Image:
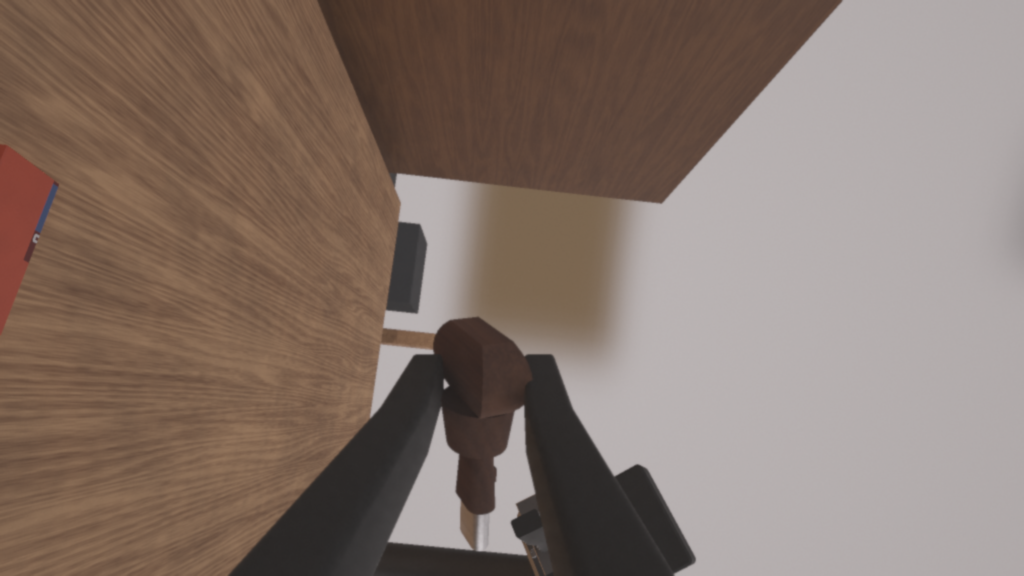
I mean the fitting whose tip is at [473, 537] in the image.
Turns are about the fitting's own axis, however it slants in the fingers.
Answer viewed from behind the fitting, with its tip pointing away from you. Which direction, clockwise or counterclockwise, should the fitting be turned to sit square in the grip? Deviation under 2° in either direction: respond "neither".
Clockwise

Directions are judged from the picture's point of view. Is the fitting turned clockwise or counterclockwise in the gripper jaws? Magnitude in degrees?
Counterclockwise, 27°

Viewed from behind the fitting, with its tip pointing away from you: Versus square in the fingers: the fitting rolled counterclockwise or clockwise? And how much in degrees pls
Counterclockwise, 27°
